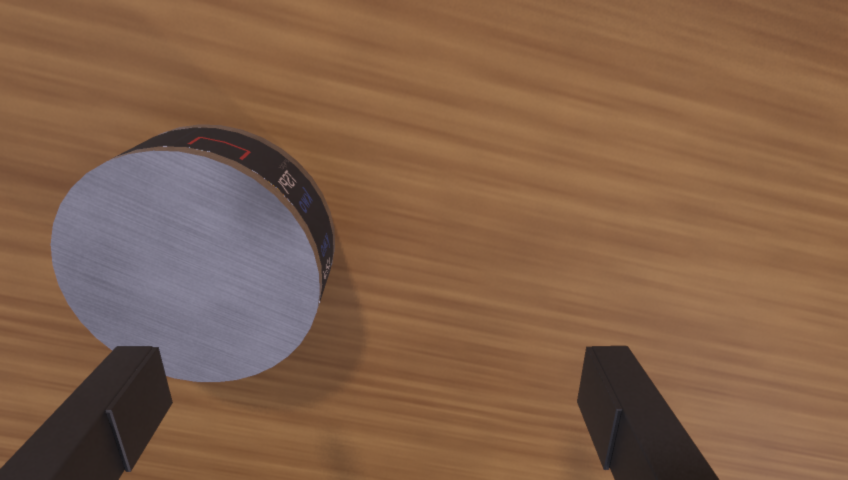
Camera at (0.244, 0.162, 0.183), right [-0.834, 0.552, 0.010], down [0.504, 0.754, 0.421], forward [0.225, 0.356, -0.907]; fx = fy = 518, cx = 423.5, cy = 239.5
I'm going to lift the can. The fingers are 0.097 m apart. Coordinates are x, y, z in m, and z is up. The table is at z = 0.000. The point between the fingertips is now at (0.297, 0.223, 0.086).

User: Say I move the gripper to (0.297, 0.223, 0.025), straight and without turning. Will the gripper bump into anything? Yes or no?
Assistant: Yes

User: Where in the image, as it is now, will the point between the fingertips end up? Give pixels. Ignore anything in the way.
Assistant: (388, 257)

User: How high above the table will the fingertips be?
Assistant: 0.025 m

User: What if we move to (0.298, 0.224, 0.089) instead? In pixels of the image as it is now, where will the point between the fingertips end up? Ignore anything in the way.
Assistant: (370, 390)
